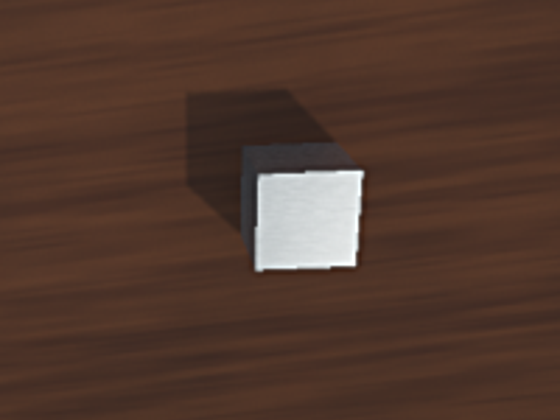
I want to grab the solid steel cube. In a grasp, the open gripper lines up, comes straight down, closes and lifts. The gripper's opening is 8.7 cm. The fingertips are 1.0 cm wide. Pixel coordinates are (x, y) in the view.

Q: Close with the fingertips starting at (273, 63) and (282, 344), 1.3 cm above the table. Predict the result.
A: It's held firmly, and lifts cleanly.
